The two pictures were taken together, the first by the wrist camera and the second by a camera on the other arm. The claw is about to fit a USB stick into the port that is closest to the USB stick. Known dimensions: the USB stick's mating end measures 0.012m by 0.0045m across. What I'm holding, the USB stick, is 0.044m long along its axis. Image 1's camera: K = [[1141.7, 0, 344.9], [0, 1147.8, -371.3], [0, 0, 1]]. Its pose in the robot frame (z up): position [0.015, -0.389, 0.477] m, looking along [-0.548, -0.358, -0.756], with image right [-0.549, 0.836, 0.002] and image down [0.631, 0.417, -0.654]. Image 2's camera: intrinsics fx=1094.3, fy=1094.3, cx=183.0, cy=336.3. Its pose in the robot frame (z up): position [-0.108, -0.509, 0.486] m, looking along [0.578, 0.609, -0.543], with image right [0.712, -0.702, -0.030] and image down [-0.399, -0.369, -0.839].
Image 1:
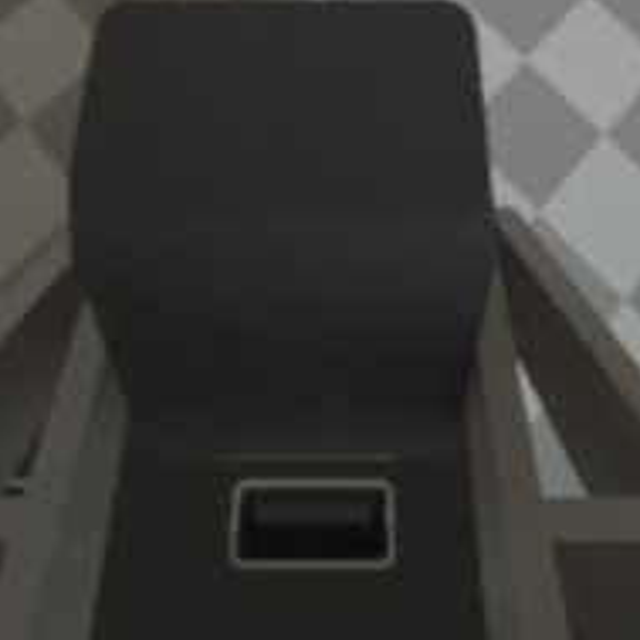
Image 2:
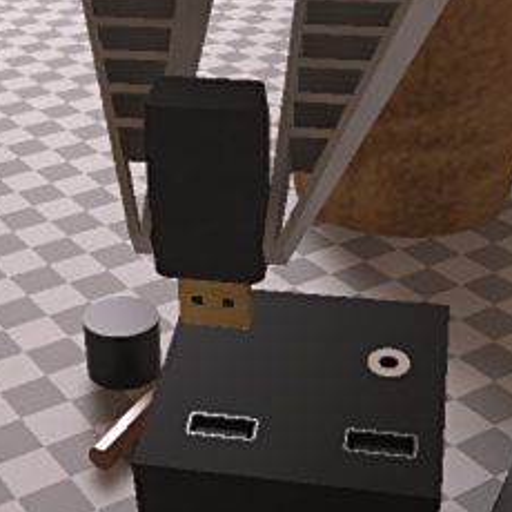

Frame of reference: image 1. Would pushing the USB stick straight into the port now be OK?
Yes. It's lined up and straight, so guide it straight in.
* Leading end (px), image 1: (306, 419)
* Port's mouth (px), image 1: (312, 522)
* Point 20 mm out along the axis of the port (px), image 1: (308, 452)
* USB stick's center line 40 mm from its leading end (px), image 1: (285, 139)
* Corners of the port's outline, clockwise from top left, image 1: (238, 486), (387, 486), (389, 561), (234, 561)
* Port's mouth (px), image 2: (222, 426)
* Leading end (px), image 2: (216, 318)
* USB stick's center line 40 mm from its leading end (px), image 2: (206, 114)
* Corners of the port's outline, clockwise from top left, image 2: (192, 413), (256, 420), (252, 438), (187, 431)
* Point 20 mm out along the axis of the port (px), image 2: (218, 347)
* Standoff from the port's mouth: 26.8 mm
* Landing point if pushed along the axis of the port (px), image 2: (222, 426)
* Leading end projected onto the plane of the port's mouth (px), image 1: (312, 519)
